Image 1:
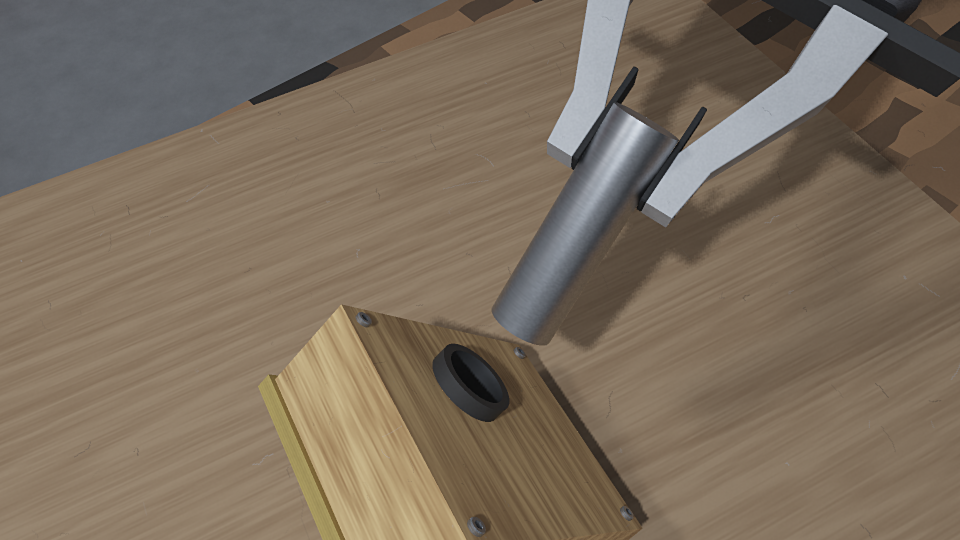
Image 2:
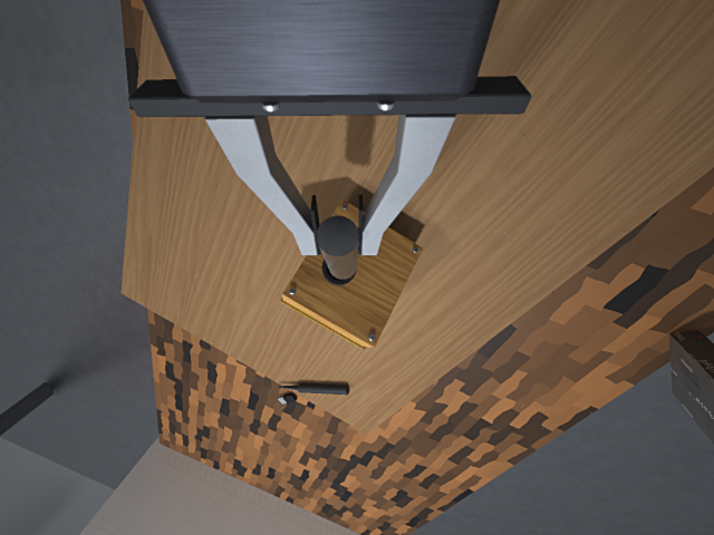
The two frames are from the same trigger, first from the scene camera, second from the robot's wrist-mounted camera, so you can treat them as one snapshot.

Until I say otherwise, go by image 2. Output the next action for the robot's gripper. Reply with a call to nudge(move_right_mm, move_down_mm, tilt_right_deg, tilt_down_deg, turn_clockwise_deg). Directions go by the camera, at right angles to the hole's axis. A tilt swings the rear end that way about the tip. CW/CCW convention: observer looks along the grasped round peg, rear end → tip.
nudge(1.7, -4.5, 12, -3, 0)
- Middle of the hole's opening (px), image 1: [477, 376]
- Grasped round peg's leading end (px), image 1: [521, 324]
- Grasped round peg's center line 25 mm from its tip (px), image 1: [564, 253]
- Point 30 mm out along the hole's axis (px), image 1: [543, 310]
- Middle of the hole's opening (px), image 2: [339, 267]
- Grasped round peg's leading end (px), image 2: [343, 265]
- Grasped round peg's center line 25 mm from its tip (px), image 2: [341, 256]
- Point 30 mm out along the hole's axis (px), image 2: [347, 256]
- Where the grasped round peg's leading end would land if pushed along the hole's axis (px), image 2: [337, 272]
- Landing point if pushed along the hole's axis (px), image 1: [468, 376]
